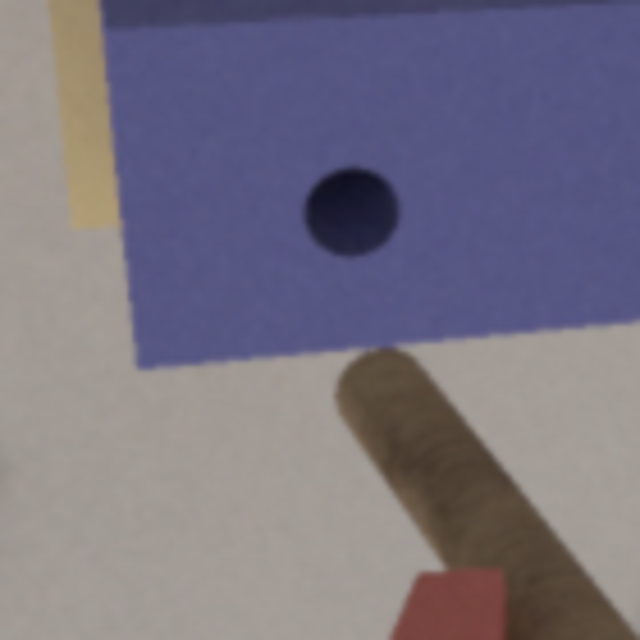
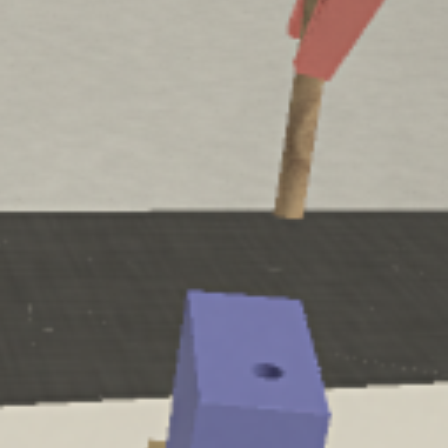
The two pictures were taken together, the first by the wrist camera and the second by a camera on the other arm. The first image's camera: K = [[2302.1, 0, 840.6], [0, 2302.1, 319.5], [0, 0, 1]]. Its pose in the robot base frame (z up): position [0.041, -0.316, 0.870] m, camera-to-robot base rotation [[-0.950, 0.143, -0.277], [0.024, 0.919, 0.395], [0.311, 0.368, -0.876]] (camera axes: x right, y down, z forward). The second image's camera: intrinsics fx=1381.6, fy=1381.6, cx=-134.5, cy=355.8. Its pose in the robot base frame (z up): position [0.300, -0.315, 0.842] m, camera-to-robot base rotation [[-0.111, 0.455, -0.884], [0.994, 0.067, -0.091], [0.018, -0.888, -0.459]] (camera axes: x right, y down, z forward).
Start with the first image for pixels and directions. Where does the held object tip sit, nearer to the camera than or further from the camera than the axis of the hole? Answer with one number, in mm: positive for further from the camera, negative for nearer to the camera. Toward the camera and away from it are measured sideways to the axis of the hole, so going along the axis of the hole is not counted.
-2.2
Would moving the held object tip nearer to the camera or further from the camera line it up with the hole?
Further
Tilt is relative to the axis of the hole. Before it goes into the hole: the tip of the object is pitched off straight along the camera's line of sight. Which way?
Toward the lens
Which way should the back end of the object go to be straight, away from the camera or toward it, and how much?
Toward the camera, 3 degrees.
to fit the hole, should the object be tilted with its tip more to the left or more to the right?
right
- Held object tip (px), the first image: (381, 391)
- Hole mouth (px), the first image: (352, 212)
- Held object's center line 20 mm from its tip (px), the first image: (486, 533)
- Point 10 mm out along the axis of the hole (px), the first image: (369, 258)
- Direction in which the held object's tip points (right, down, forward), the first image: [-0.45, -0.36, 0.82]
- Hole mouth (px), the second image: (267, 371)
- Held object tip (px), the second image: (288, 215)
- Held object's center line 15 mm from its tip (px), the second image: (299, 141)
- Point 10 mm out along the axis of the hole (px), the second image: (274, 329)
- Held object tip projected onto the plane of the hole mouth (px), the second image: (260, 376)
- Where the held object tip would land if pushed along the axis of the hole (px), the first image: (314, 196)
